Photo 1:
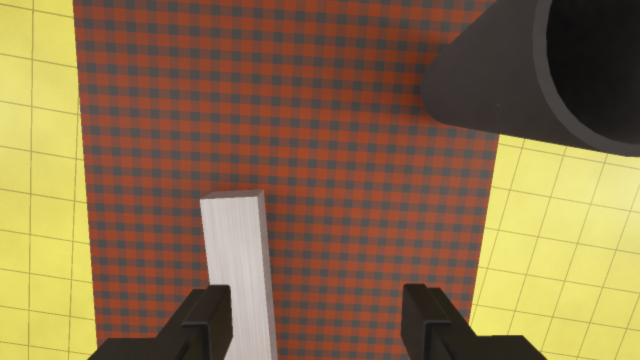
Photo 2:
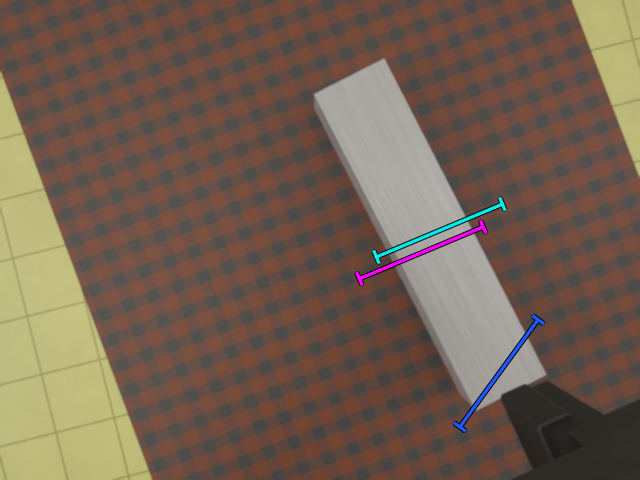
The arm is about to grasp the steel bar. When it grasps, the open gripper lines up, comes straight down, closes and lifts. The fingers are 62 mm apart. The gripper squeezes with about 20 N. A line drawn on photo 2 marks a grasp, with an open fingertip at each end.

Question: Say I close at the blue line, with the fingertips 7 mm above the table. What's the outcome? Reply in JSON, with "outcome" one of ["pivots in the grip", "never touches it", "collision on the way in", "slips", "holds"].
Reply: {"outcome": "pivots in the grip"}
